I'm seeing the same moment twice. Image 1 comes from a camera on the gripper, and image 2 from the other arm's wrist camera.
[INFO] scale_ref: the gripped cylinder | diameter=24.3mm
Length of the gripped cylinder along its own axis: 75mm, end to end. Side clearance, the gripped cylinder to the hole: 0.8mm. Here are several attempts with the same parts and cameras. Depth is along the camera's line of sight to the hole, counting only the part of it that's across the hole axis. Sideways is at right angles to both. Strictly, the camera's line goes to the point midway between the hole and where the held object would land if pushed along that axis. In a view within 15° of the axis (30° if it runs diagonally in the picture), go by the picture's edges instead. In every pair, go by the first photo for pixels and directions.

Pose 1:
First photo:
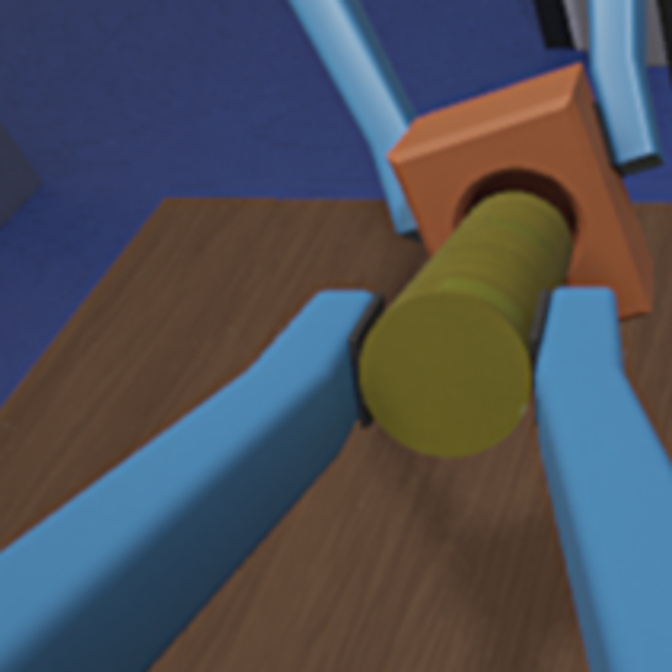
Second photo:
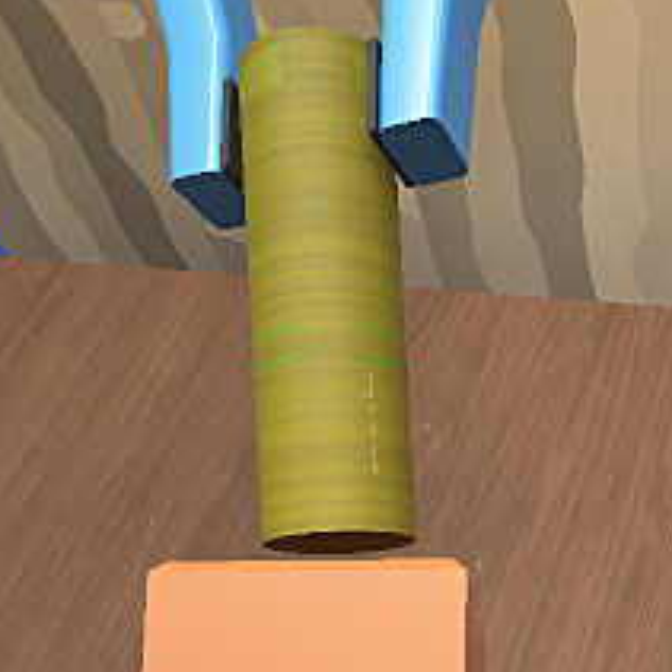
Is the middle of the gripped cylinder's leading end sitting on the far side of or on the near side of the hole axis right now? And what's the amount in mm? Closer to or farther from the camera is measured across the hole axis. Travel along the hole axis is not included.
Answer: Far side, 0.2 mm

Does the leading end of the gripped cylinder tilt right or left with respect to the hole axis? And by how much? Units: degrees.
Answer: Right, 2.8°

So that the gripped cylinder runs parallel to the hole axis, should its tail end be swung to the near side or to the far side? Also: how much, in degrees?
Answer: Far side, 8.0°

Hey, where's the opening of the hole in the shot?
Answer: [519, 231]

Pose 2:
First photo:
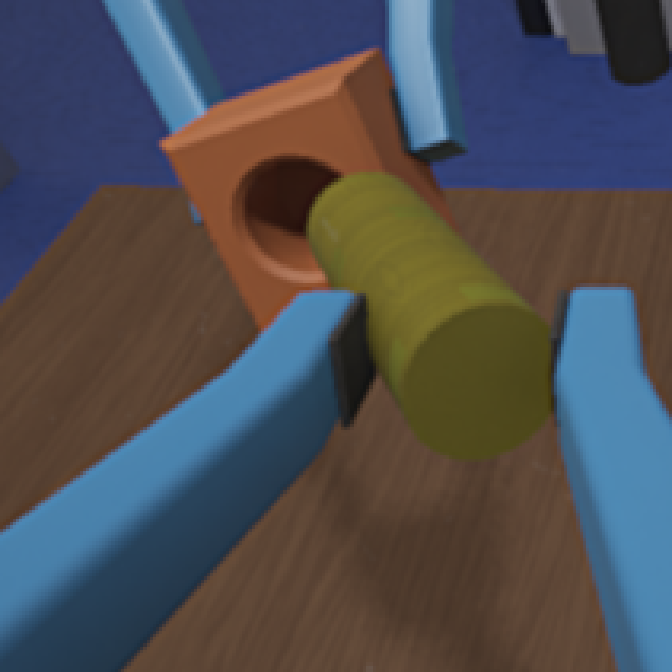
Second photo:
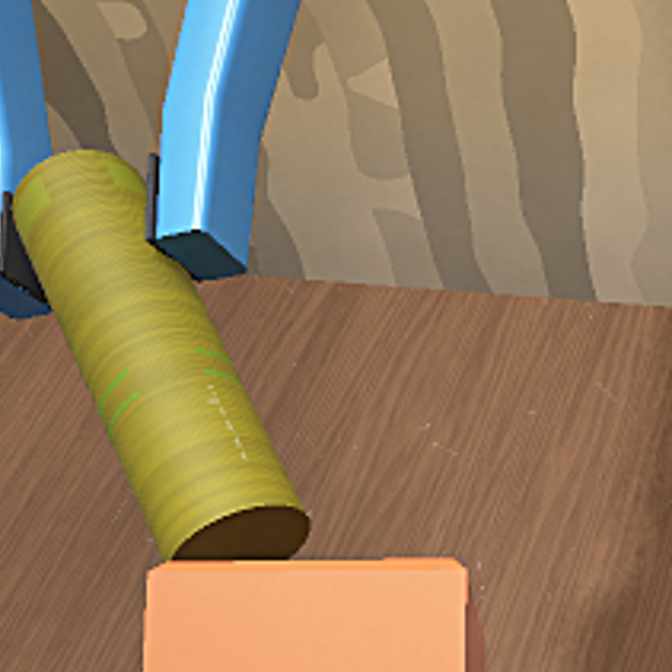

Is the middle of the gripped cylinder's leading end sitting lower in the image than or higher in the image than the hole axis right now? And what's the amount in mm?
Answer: Higher, 2.0 mm

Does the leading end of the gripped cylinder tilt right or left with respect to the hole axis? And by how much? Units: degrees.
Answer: Left, 27.3°

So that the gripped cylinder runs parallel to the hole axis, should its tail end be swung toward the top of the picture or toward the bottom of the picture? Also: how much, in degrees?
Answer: Down, 2.8°

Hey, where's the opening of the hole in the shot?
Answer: [300, 220]

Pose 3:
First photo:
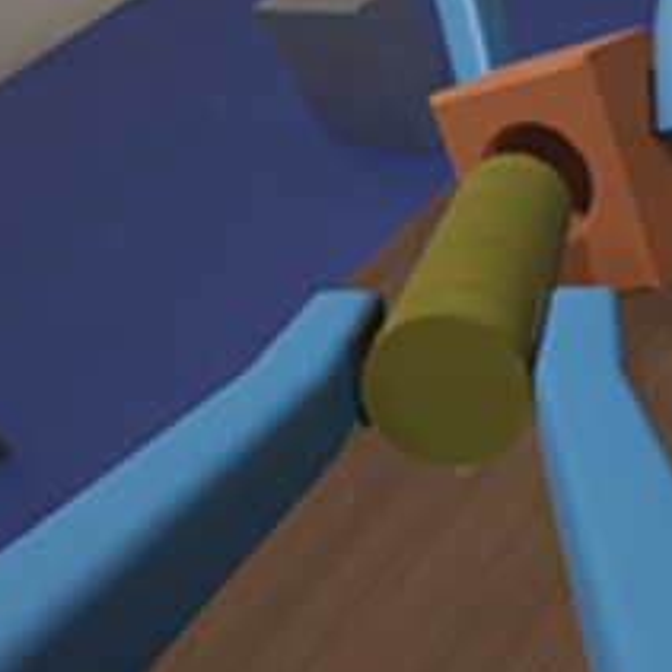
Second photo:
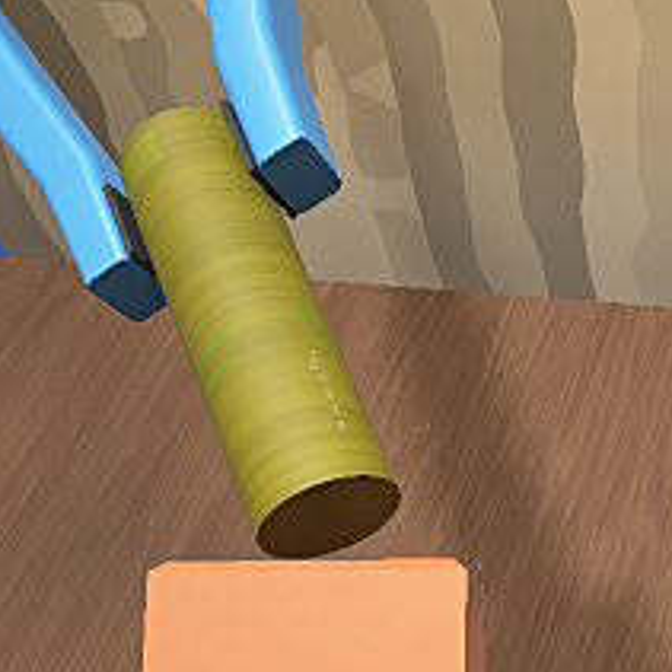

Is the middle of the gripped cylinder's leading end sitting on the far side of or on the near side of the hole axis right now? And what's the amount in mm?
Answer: Near side, 1.6 mm

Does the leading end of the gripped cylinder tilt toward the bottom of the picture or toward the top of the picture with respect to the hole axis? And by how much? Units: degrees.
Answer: Up, 12.6°

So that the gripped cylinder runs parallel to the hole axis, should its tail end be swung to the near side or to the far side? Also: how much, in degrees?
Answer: Far side, 20.1°

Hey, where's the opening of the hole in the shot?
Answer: [536, 186]
